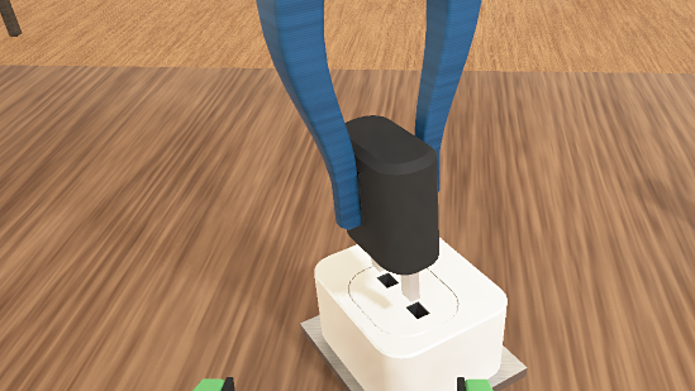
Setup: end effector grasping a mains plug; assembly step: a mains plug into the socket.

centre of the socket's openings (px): [402, 294]
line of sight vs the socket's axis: 49°
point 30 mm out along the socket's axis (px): [400, 234]
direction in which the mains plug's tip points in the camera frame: [0.05, 0.79, 0.61]
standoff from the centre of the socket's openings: 11.7 mm
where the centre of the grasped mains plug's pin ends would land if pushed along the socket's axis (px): [395, 304]
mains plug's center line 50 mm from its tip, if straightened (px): [391, 168]
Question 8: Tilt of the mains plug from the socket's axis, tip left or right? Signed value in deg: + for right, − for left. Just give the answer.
2
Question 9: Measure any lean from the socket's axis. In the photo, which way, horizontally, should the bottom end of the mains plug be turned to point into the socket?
Left
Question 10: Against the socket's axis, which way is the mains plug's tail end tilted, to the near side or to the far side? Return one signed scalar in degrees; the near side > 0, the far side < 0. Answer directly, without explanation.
0
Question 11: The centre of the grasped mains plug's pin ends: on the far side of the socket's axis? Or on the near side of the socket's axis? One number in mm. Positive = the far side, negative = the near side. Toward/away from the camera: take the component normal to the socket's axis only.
-5.4
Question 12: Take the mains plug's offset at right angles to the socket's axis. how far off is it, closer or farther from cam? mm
closer, 5.4 mm
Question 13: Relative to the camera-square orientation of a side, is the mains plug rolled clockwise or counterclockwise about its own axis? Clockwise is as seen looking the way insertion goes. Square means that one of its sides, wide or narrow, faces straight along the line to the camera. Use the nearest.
counterclockwise
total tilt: 2°
